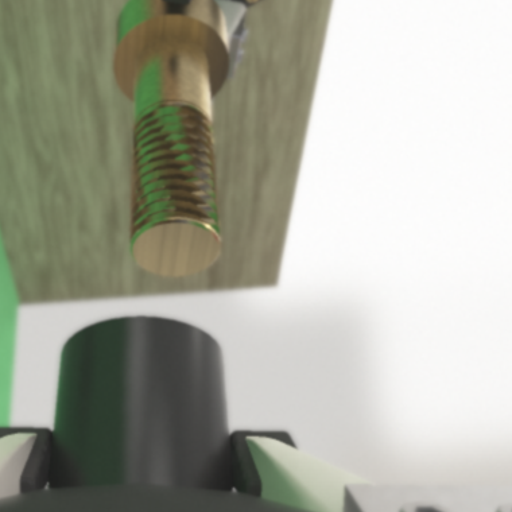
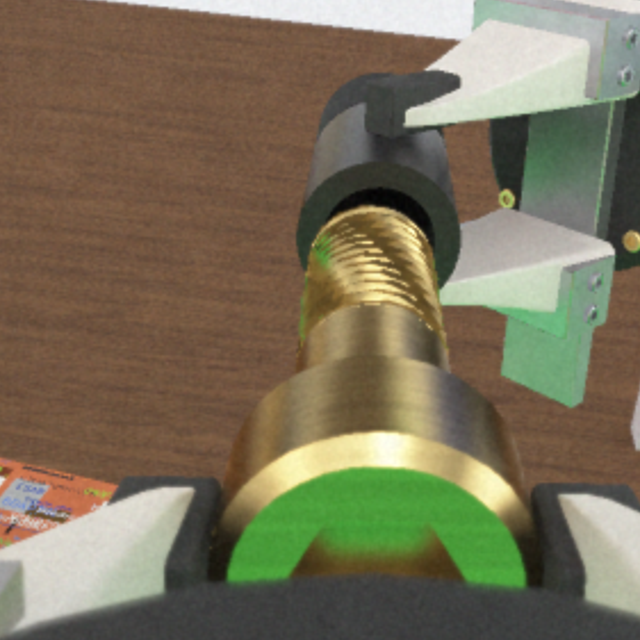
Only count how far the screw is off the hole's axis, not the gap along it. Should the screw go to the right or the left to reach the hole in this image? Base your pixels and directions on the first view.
The left
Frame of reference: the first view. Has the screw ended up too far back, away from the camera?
Yes
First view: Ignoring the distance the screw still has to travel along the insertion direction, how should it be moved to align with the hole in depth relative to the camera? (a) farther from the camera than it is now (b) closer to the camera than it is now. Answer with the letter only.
b
